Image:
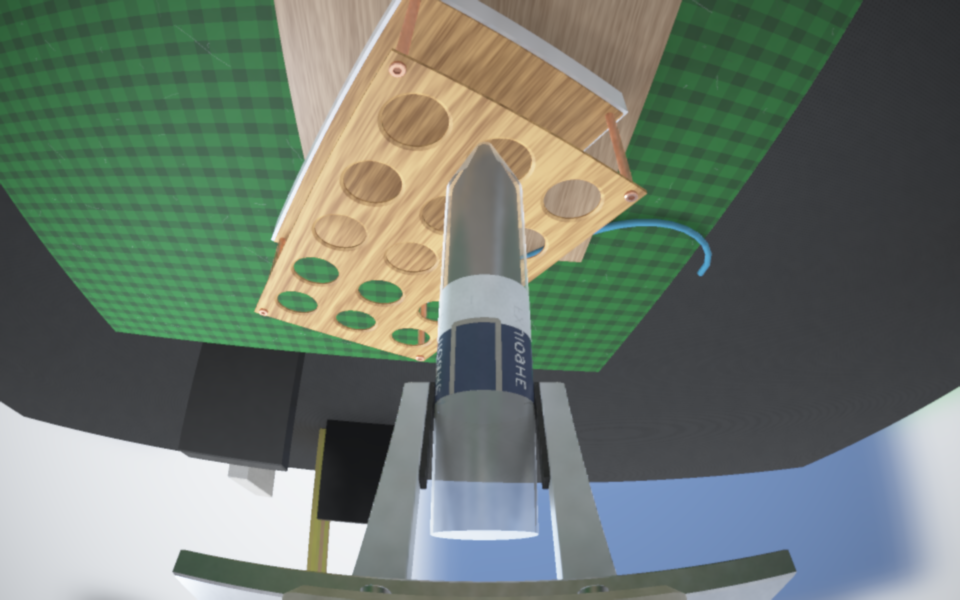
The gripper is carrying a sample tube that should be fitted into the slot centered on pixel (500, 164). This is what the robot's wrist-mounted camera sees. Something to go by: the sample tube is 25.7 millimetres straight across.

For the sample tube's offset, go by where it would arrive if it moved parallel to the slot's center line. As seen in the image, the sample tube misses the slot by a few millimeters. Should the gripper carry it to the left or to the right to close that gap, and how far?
To the right, 6.1 mm
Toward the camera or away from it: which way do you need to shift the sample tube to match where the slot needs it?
Away
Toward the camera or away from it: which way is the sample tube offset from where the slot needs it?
Toward
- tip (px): [484, 148]
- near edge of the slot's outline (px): [500, 139]
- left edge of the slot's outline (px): [468, 164]
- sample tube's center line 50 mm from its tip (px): [484, 255]
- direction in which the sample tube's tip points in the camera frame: [0.00, -0.85, 0.53]
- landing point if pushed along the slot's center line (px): [484, 123]
